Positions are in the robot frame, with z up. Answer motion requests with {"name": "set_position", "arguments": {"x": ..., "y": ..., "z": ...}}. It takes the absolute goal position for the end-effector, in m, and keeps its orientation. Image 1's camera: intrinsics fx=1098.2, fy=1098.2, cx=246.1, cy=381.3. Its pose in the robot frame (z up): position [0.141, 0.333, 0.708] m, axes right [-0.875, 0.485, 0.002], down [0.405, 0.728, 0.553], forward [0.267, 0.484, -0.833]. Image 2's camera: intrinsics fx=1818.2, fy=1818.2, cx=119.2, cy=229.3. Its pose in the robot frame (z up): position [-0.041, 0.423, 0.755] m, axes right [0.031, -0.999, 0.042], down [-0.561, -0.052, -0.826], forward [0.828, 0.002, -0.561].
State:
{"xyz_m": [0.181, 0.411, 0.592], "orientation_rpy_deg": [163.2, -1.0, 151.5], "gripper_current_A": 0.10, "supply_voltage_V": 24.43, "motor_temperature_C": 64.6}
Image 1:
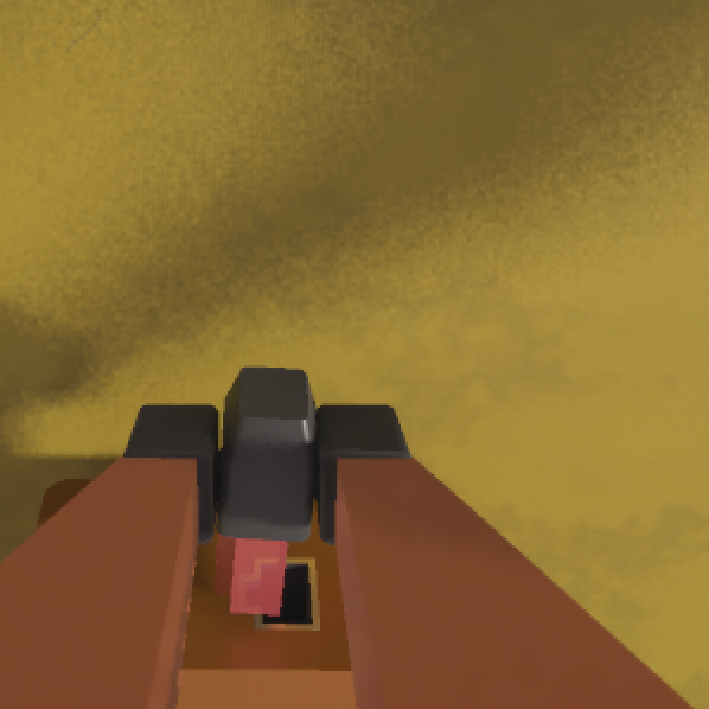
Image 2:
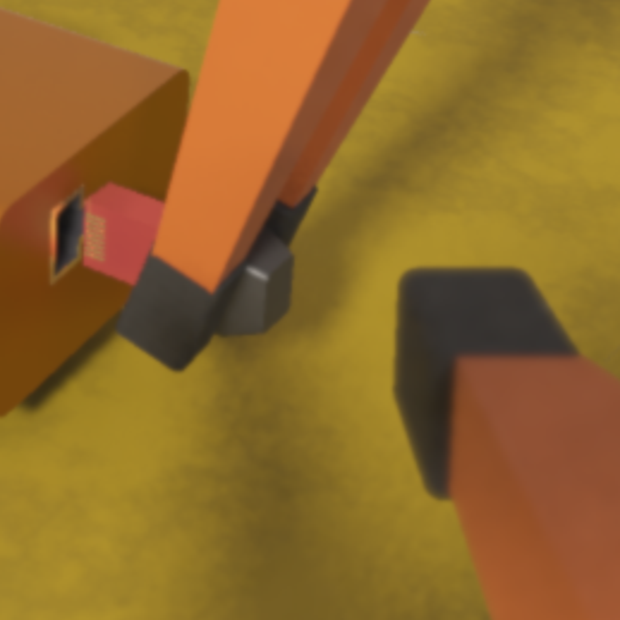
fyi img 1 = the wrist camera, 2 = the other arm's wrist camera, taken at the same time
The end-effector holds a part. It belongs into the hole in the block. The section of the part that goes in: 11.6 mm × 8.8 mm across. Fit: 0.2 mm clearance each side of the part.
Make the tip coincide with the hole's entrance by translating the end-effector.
{"name": "set_position", "arguments": {"x": 0.178, "y": 0.415, "z": 0.591}}
